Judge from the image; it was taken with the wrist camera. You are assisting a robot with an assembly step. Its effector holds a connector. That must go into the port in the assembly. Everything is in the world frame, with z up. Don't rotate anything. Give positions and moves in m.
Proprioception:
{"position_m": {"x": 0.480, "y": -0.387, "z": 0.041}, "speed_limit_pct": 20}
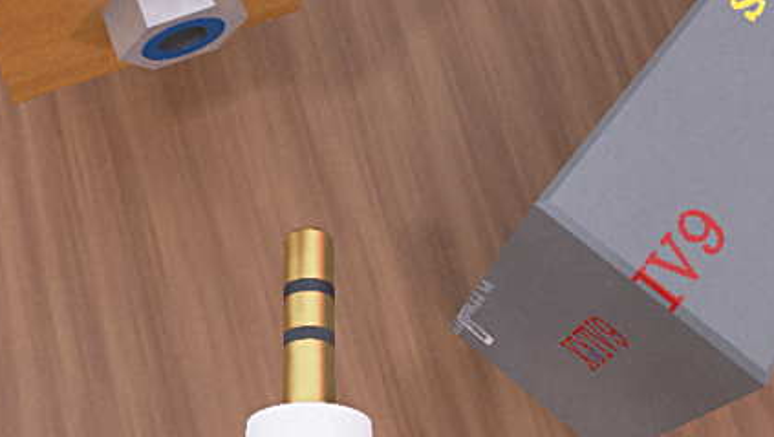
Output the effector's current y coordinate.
-0.387 m
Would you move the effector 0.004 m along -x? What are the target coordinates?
{"x": 0.476, "y": -0.387, "z": 0.041}
